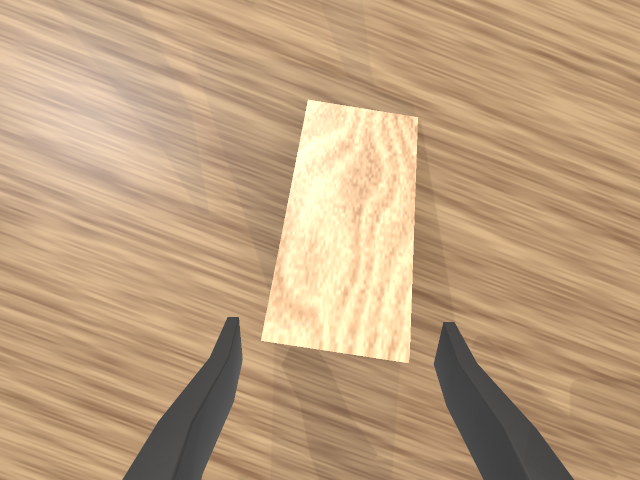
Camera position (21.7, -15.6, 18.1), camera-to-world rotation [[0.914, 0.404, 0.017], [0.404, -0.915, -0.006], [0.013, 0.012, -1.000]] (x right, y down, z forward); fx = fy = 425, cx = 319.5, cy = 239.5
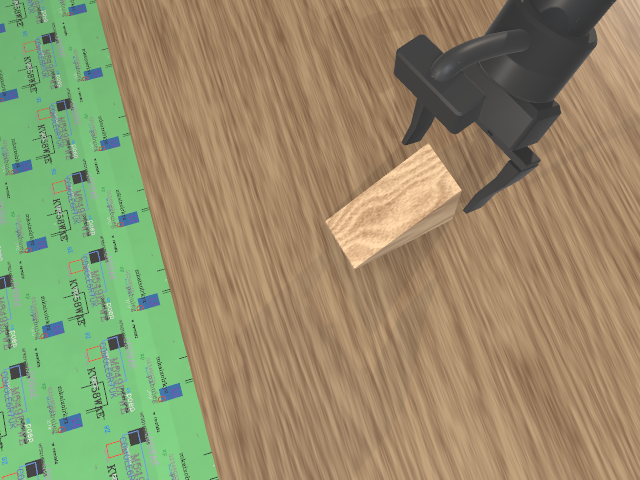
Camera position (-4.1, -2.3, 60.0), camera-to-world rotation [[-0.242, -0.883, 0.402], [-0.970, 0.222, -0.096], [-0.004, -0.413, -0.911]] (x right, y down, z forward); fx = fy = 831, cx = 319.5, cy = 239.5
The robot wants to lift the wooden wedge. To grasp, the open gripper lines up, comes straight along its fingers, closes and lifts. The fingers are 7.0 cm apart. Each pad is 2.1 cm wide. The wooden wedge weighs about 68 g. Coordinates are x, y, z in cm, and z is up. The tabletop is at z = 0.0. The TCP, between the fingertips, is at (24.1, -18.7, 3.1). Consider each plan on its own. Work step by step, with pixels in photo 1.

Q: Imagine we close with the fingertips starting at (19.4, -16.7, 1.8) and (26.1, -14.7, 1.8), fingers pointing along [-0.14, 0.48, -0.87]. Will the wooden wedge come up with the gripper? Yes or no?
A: Open fingertips: (248, 237) and (428, 260)
Their height above the table: 1.8 cm
Way in: clear.
The fingers overlap it by 4.2 cm from their tips.
Width at the pads: 4.6 cm
Once gripped, the pads press on it head-on.
Weight: about 68 g
Center of mass: (343, 247)
The pads can hold that.
Answer: Yes

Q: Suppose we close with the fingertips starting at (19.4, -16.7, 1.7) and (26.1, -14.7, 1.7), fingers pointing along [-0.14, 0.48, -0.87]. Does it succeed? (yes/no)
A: Open fingertips: (247, 236) and (427, 260)
Their height above the table: 1.7 cm
Way in: clear.
The fingers overlap it by 4.3 cm from their tips.
Width at the pads: 4.6 cm
Once gripped, the pads press on it head-on.
Weight: about 68 g
Center of mass: (343, 247)
The pads can hold that.
Answer: yes

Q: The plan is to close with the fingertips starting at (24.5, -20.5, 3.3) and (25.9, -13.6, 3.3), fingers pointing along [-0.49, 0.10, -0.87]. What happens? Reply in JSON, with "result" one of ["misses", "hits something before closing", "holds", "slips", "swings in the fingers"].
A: Open fingertips: (330, 392) and (446, 230)
Their height above the table: 3.3 cm
Way in: clear.
The fingers overlap it by 1.9 cm from their tips.
They meet a corner or a slope.
That's too steep for friction to hold.
Answer: {"result": "slips"}
